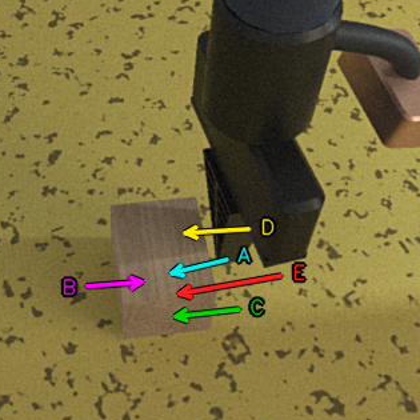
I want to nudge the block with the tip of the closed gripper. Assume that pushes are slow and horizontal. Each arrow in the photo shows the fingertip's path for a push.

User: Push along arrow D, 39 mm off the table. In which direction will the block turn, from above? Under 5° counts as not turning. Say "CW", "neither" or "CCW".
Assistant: CCW

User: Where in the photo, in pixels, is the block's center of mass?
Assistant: (160, 267)

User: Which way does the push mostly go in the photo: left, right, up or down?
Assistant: left
